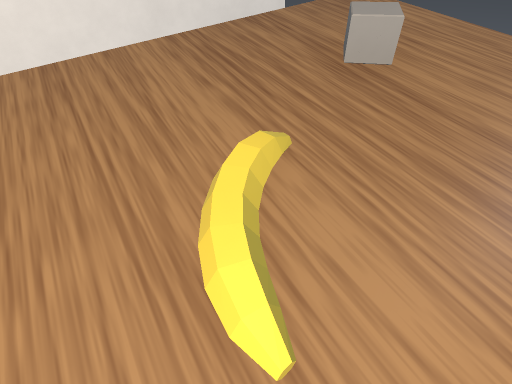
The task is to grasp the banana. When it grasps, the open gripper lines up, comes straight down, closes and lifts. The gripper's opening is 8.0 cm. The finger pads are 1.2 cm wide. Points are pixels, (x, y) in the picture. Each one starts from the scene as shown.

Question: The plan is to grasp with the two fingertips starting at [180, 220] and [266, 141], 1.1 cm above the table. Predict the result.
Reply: A finger hits the banana on the way in.

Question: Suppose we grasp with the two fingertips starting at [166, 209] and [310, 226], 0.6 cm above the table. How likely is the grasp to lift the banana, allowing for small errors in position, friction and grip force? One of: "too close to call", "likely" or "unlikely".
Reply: likely

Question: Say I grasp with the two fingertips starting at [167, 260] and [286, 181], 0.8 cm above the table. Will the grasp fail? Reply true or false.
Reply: false

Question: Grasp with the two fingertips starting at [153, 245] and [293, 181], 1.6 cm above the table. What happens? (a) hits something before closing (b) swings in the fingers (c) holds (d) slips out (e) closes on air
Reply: d

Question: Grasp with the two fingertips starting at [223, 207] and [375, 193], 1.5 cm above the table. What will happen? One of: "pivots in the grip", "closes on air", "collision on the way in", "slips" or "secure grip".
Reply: collision on the way in

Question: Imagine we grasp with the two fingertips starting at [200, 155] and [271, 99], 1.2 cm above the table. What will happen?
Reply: The fingers miss it, and close on air.
